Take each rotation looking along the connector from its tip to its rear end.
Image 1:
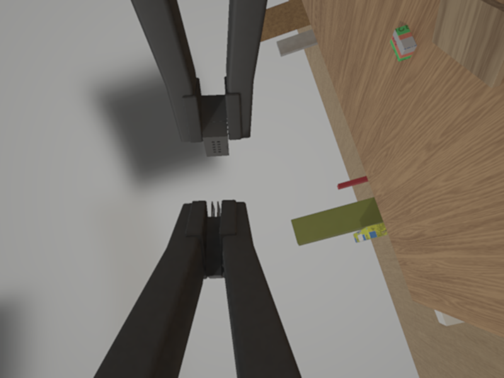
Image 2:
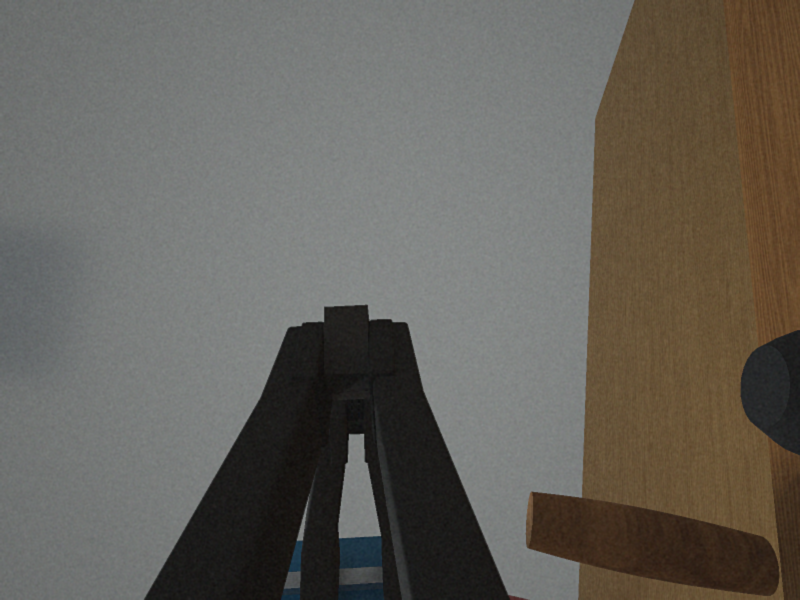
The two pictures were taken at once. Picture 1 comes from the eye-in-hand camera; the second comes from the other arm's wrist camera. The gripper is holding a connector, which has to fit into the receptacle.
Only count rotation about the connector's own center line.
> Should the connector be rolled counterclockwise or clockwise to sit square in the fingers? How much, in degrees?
0°
